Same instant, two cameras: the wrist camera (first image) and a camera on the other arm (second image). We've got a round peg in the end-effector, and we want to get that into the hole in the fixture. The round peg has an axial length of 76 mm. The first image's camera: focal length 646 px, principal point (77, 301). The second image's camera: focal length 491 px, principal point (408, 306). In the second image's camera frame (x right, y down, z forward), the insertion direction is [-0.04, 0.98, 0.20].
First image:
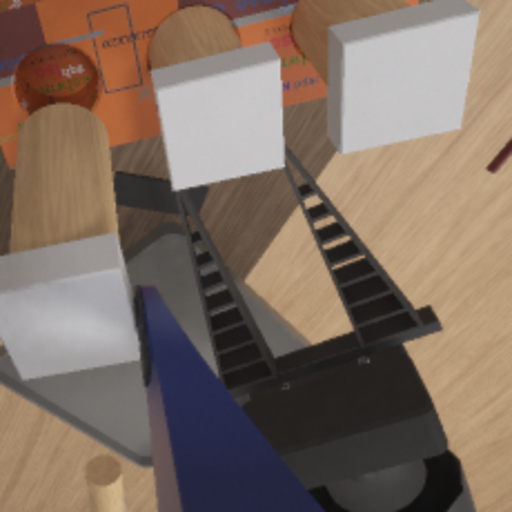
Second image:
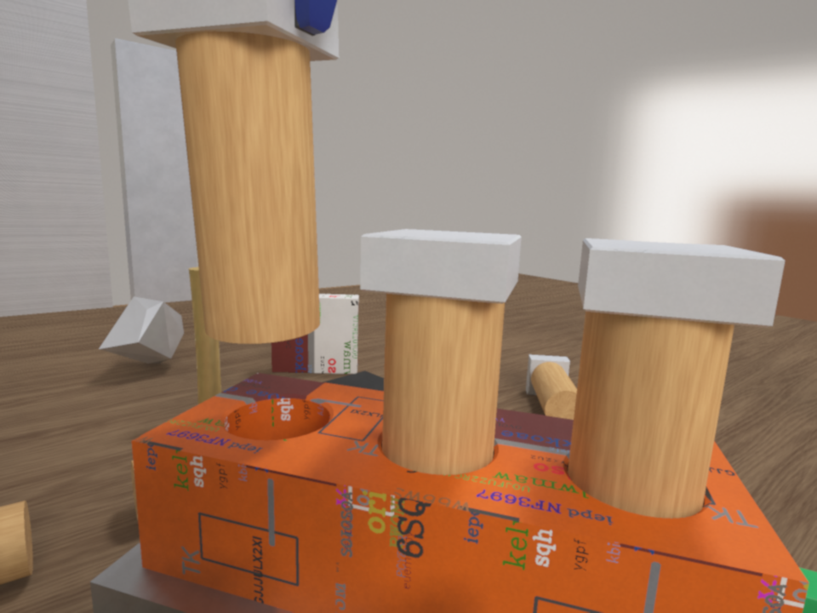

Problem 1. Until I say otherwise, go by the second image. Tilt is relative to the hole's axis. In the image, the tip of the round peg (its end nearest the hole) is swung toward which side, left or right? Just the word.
right
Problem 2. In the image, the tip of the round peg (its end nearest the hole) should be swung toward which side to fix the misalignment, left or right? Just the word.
left
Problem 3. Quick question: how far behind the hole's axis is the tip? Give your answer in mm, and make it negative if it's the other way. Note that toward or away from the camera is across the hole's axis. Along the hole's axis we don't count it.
-6
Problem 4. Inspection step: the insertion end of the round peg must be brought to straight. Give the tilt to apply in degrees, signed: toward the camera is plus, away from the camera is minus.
3°
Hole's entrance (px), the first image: (56, 87)
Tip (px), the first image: (63, 144)
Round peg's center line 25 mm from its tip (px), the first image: (64, 194)
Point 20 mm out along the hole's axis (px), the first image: (56, 115)
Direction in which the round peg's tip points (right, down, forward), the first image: [-0.03, -0.72, 0.69]
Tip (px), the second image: (264, 325)
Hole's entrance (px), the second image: (278, 414)
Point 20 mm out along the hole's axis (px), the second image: (277, 345)
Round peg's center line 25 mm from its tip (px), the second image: (257, 226)
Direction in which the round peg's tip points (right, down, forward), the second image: [-0.01, 0.96, 0.26]
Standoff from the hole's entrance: 27 mm
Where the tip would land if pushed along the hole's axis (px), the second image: (266, 424)
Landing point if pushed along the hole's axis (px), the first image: (63, 105)
